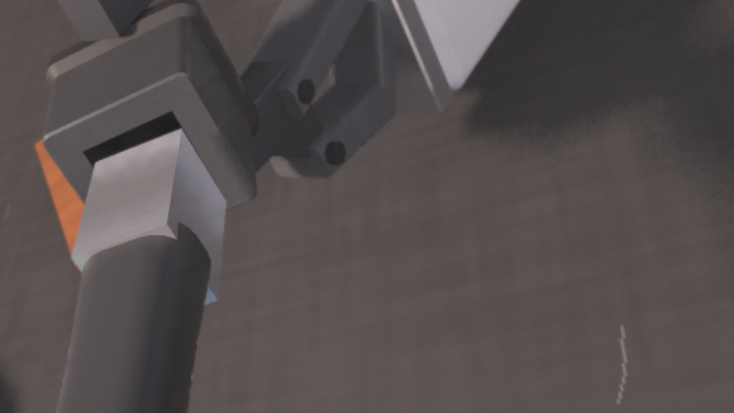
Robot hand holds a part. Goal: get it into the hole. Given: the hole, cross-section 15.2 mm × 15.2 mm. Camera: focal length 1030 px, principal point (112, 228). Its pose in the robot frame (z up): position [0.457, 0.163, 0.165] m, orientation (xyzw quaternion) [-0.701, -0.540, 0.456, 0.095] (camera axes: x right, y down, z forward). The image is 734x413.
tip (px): (161, 179)
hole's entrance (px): (150, 169)
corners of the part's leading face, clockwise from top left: (99, 160), (181, 128), (223, 197), (143, 226)
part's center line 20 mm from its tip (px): (145, 276)
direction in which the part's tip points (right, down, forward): [0.14, -0.64, 0.76]
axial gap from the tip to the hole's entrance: 12.3 mm
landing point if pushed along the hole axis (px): (162, 131)
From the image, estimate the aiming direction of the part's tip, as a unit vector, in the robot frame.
[-0.99, 0.10, -0.11]
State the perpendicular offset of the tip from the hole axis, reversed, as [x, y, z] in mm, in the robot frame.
[0.5, -5.0, -4.8]
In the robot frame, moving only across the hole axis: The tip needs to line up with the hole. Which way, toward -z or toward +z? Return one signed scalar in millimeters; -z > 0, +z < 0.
4.8
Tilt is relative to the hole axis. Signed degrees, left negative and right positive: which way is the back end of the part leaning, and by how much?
-5.0°
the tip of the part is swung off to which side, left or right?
right
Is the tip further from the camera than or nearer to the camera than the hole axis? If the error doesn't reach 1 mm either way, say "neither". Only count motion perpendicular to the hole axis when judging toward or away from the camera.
nearer
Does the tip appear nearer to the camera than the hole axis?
yes
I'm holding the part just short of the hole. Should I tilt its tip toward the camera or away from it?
Away from the camera.
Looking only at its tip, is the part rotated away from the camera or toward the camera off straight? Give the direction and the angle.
Toward the camera, 2.8°
